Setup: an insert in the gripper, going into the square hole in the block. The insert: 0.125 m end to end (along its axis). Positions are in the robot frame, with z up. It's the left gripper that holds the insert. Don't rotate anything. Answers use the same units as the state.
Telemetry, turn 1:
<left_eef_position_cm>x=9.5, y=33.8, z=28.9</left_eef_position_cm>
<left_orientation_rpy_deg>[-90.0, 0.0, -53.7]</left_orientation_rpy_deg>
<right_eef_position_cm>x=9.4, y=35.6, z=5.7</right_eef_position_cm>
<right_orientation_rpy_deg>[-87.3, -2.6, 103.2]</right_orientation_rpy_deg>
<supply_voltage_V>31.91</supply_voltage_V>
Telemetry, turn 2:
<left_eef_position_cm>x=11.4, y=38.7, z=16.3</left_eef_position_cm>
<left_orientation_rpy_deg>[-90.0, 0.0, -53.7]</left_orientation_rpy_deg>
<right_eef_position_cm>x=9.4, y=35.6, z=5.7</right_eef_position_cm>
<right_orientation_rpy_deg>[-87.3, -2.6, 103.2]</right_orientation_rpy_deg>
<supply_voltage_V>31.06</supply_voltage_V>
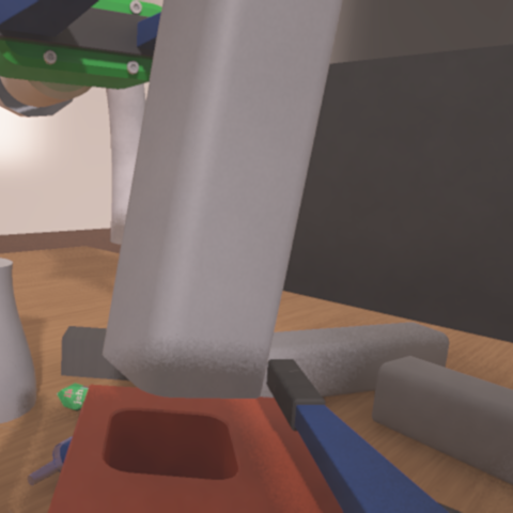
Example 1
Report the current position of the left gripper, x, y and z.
x=11.4, y=38.7, z=16.3
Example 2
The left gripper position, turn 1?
x=9.5, y=33.8, z=28.9
